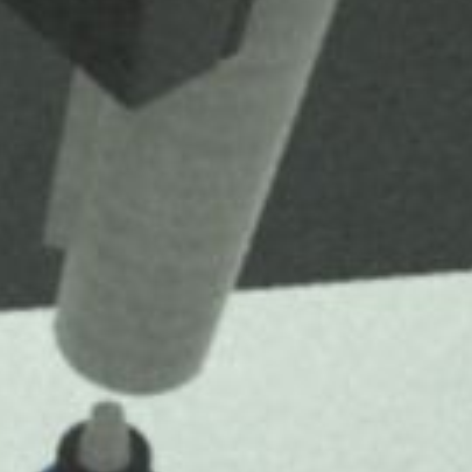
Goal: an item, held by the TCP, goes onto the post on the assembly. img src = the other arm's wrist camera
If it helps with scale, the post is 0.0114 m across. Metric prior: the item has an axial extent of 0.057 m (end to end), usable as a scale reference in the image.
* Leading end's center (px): (130, 334)
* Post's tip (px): (108, 412)
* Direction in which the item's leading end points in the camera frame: [-0.08, 0.57, 0.82]
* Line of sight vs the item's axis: 40.6°
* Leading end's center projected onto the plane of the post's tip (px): (123, 408)
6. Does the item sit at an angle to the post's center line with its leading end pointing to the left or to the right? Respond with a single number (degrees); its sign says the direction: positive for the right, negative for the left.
-6.4
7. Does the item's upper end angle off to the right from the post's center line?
Yes
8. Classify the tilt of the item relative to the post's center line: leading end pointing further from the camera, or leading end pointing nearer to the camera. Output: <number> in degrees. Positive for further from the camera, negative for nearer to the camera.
+5.2
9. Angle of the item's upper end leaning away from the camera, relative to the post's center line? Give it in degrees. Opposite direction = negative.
-5.2
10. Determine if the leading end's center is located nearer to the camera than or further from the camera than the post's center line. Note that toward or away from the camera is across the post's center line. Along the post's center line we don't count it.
Further
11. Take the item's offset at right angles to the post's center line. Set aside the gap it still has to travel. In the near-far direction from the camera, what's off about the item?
It's too far from the camera.
